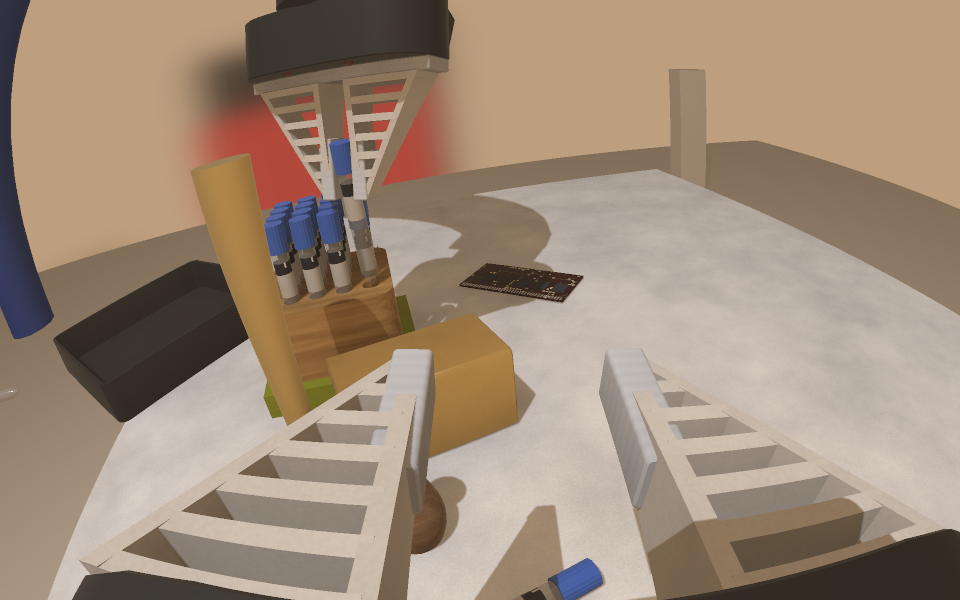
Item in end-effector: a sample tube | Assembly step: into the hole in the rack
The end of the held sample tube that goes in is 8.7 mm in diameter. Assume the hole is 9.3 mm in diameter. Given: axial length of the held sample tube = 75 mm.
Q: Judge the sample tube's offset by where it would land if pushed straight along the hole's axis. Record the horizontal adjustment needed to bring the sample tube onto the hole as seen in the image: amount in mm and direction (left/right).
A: 1.0 mm left
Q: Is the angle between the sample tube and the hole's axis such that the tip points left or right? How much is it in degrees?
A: 2° right
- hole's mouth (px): (371, 284)
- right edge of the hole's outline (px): (379, 282)
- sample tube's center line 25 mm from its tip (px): (362, 239)
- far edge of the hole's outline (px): (370, 280)
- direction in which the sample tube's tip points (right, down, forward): [0.11, 0.84, 0.53]
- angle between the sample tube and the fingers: 13°
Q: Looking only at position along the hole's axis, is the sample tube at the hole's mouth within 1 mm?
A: yes
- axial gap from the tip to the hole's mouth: 0.0003 m
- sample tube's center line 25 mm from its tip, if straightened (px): (363, 238)
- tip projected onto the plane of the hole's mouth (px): (372, 283)
